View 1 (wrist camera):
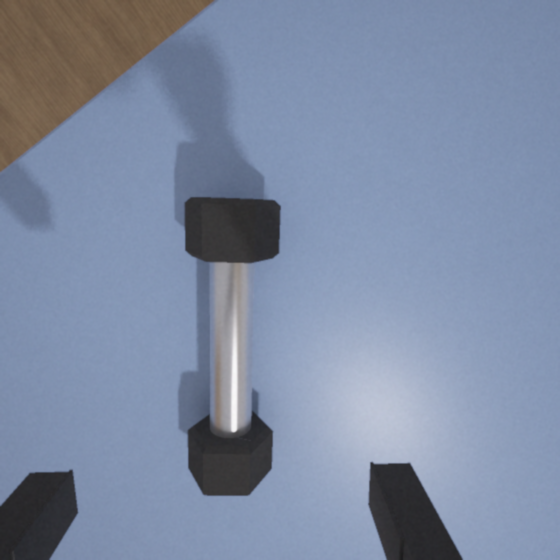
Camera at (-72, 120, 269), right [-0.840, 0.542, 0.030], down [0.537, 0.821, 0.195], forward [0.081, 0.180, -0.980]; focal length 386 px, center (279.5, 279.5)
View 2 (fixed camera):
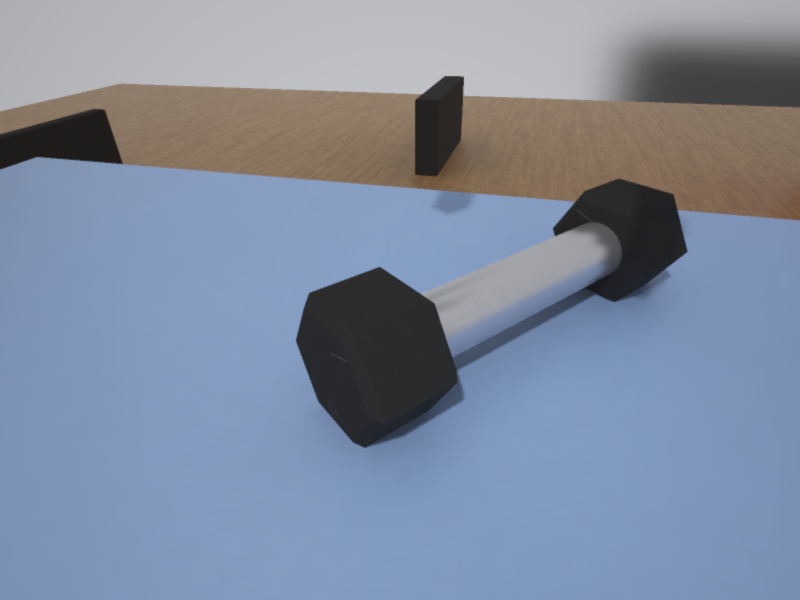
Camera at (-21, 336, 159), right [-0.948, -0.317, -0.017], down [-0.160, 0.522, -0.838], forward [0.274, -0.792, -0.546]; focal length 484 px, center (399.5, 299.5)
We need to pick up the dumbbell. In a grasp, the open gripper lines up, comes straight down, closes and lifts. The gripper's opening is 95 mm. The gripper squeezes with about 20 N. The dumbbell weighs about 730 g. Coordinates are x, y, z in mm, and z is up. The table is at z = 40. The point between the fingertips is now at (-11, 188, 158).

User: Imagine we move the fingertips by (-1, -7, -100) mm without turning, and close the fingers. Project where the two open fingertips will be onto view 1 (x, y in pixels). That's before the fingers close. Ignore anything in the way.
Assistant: (156, 353) and (321, 350)

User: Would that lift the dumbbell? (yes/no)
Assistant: yes

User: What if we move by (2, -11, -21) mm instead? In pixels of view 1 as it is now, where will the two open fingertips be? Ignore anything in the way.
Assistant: (78, 431) and (334, 425)

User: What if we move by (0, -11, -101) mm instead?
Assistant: (149, 348) and (315, 345)

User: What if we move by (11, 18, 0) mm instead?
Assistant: (83, 546) and (367, 537)

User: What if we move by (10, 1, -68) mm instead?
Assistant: (128, 402) and (318, 398)

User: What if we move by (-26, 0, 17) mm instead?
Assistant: (121, 489) and (463, 479)

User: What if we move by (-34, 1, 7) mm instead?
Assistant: (158, 454) and (473, 447)

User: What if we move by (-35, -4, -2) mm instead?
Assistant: (159, 422) and (453, 416)
